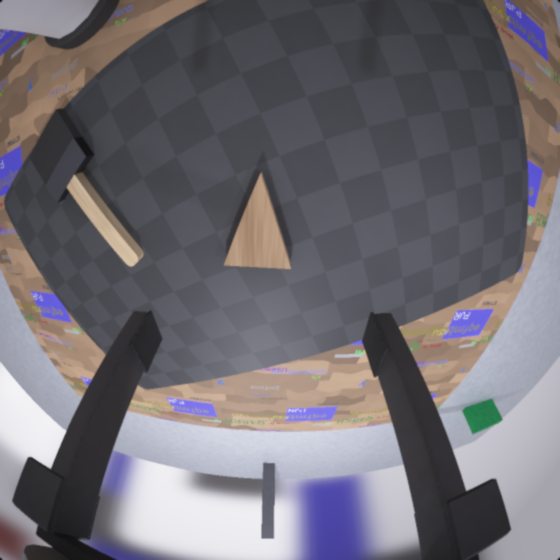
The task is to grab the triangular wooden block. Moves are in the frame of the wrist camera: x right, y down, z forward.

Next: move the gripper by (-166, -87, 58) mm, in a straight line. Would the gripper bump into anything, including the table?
No

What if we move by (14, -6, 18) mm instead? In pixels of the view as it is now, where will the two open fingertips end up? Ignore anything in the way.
(192, 309) and (377, 309)

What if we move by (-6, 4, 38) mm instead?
(176, 320) and (337, 322)

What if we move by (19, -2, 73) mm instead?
(222, 306) and (356, 306)

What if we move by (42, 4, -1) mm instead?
(234, 336) and (433, 329)

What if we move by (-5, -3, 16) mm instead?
(162, 314) and (348, 316)

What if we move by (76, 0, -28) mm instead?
(311, 343) and (505, 324)

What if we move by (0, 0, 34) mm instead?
(182, 316) and (347, 317)

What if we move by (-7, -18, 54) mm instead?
(182, 287) and (330, 288)
